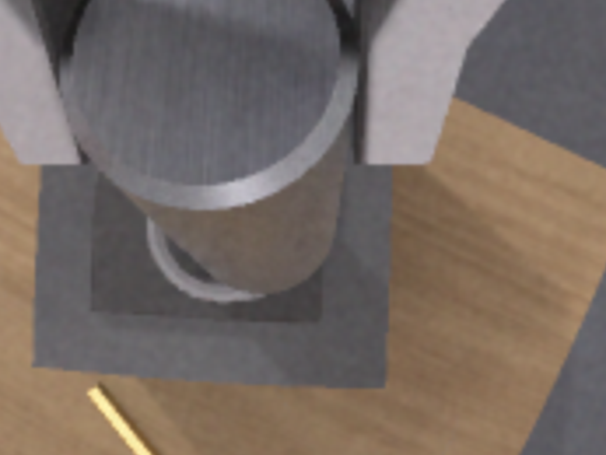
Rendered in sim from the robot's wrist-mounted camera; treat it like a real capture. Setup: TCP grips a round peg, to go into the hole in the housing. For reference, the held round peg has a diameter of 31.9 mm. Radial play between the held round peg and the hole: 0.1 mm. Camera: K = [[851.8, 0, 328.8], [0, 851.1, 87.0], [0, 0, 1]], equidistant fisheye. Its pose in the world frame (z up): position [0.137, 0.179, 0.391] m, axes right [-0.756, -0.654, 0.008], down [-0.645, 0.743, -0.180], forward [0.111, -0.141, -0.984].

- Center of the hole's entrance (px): [222, 224]
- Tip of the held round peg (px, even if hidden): [261, 221]
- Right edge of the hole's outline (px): [283, 225]
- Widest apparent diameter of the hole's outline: 123 px
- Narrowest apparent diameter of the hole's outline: 121 px
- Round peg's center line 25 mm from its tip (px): [253, 198]
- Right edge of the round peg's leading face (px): [326, 221]
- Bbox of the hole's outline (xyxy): [161, 163, 283, 286]
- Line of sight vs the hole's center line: 7 deg
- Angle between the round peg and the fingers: 25 deg
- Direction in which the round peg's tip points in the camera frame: [-0.02, 0.32, 0.95]
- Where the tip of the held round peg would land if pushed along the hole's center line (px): [271, 224]
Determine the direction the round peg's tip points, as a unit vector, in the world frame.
[-0.09, 0.12, -0.99]
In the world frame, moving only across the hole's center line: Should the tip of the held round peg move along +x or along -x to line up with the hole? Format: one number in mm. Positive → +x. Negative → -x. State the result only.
10
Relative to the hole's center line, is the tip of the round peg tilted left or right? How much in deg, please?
1 deg left
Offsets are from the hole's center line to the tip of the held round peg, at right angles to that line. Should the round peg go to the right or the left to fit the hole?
It should go to the left.
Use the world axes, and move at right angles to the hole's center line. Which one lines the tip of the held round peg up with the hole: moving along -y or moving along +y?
+y
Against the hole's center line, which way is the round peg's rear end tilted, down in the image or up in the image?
Up
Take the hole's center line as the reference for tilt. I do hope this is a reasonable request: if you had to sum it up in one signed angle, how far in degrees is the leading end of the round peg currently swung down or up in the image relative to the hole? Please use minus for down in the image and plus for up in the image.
-9°
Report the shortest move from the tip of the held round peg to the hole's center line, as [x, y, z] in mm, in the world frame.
[9.7, 8.6, 0.0]
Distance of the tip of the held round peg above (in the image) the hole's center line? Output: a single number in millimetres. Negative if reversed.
0
